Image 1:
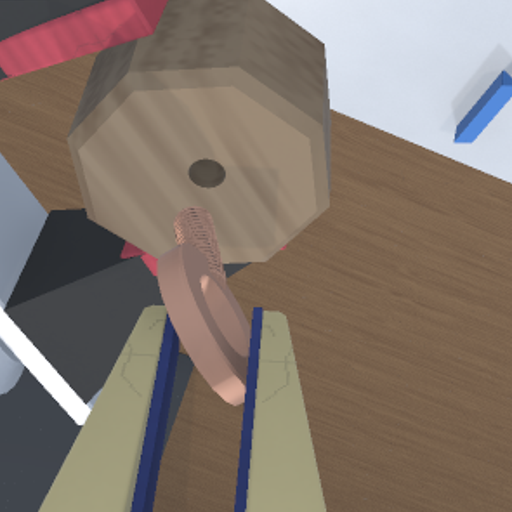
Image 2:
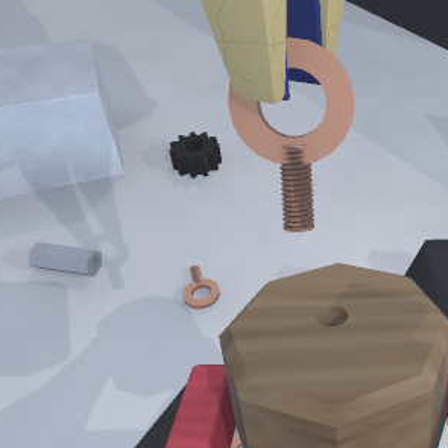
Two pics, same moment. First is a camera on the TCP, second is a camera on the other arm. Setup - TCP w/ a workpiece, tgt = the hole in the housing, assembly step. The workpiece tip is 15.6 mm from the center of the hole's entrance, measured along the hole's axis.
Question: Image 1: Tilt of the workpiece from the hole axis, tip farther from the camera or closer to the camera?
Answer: Farther

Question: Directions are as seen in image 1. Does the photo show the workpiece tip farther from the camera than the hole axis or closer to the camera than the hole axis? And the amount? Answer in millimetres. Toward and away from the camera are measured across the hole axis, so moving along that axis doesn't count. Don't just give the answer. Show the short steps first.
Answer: Image 1: tip at (192, 221), hole at (207, 173)
Image 2: tip at (299, 228), hole at (332, 316)
Let g be the gap along the axis, d the offset away from image 1's camera, and s the offset to the right in image 1
s ≈ -0.8 mm
In image 1 it looks 6.2 mm out along the axis: 0.64 g + 0.77 d = 6.2
In image 2 it looks 13.8 mm out along the axis: 0.78 g - 0.42 d + 0.47 s = 13.8
Solving: g = 15.6 mm, d = -4.9 mm
=> Closer, 4.9 mm

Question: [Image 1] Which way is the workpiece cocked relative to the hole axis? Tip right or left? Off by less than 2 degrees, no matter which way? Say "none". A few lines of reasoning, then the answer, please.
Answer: Tip at (192, 221)
20 mm back along its center line: (213, 326)
If it were straight, that would be at (171, 344)
The difference has a component of 38.5 px right
At about 9.18 px/mm, that's 38.5 / 9.18 = 4.2 mm
Its rear end leans asin(4.2 / 20) = 12° that way, so its tip points left
=> Left

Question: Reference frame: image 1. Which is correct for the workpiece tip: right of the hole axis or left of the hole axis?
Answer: Left

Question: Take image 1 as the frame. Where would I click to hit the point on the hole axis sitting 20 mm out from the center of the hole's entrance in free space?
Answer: (189, 275)

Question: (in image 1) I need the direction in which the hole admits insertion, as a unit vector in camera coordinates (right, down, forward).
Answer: [-0.01, -0.56, 0.83]

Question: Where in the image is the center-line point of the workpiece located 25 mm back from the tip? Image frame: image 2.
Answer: (290, 62)

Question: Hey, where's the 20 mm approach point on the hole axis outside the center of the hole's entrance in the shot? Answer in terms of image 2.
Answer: (325, 210)

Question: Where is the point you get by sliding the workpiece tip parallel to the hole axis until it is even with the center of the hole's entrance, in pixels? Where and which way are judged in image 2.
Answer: (306, 307)

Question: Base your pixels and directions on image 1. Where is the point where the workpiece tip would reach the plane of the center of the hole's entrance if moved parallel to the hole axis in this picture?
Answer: (206, 145)

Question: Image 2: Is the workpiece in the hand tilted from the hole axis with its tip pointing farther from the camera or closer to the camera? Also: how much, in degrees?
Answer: Closer, 15 degrees

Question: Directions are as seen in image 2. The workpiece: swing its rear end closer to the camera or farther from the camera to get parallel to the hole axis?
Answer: Closer
